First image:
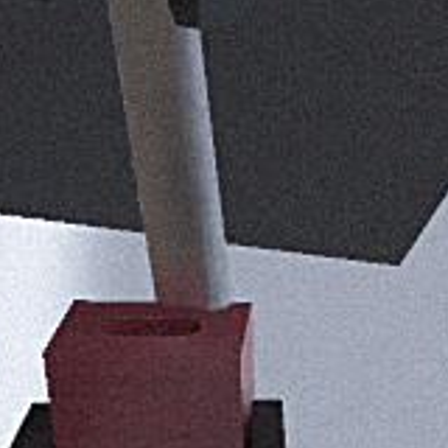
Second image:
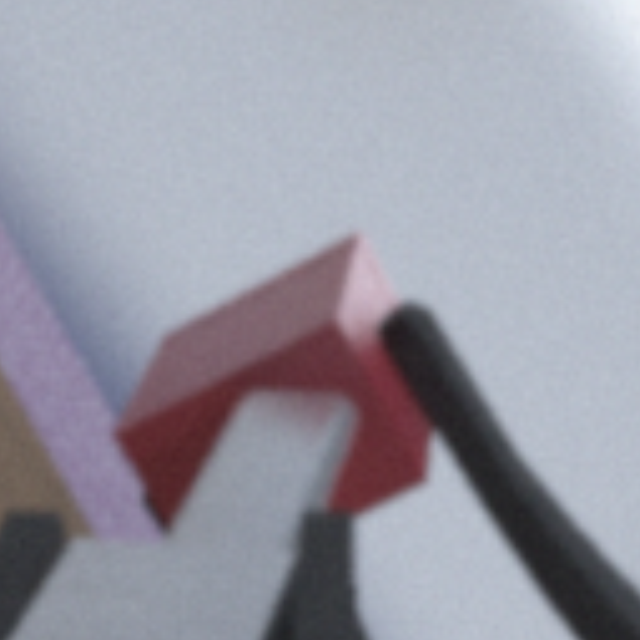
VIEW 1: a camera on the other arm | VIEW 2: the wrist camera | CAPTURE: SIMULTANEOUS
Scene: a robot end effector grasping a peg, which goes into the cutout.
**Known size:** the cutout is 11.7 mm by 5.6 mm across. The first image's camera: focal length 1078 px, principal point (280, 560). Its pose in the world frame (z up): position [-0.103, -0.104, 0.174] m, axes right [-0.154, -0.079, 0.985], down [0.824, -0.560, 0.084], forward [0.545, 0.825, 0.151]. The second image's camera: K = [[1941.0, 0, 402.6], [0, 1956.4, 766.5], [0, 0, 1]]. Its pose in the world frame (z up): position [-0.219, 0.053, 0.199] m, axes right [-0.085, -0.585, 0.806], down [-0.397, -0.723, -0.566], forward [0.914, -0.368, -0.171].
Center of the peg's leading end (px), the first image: (193, 301)
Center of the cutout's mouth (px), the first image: (152, 326)
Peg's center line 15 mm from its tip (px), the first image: (175, 172)
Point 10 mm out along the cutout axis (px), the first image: (145, 242)
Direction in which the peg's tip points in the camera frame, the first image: [0.09, 0.83, 0.55]
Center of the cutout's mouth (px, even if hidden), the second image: (269, 459)
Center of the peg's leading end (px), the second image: (298, 414)
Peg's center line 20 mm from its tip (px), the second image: (253, 510)
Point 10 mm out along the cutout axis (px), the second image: (256, 501)
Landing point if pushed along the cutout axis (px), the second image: (300, 407)
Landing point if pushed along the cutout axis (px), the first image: (194, 317)

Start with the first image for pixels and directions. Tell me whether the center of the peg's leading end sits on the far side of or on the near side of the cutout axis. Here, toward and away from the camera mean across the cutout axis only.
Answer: Far side

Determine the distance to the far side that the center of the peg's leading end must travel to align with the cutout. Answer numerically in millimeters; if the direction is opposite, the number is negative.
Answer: -2.0

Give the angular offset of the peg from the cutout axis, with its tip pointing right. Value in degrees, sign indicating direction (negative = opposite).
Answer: 4.7

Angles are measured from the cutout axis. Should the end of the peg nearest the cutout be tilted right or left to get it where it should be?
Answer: left

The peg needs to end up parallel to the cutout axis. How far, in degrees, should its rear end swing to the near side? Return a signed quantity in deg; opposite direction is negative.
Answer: 1.0

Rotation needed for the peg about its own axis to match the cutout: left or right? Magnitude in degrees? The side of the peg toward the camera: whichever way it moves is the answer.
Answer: 28.4° right

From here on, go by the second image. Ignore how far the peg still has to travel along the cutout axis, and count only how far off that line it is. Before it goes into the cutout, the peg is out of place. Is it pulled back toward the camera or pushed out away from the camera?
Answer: Pulled back

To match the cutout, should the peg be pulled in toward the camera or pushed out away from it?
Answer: Pushed out
